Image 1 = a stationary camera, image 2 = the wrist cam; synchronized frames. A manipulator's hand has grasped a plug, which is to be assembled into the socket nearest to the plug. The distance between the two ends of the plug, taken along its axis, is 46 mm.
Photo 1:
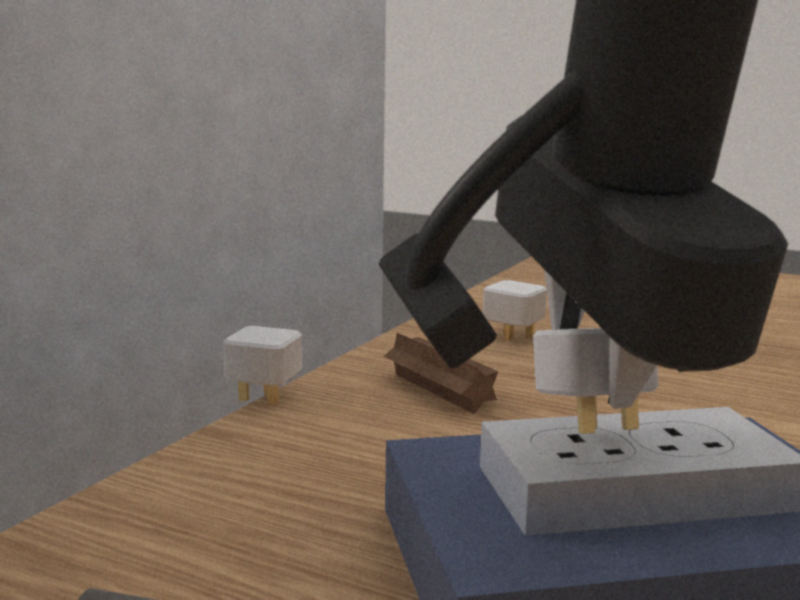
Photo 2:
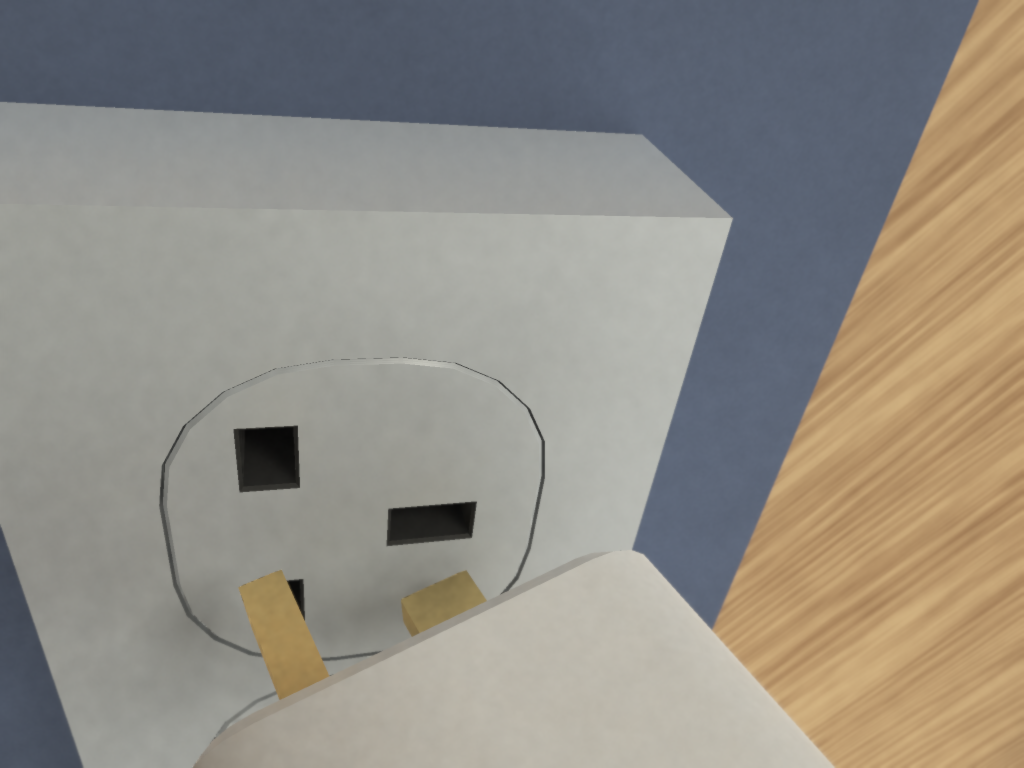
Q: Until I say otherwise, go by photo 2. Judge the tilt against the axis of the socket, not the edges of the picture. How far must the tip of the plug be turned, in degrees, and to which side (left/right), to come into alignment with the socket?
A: 17 degrees, right

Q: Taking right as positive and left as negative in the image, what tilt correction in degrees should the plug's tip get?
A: 17°

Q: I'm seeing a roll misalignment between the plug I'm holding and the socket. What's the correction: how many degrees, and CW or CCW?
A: 7° CW

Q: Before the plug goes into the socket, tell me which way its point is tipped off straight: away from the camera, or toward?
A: Toward

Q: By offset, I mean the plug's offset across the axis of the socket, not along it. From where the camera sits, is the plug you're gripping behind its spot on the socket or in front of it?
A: Behind
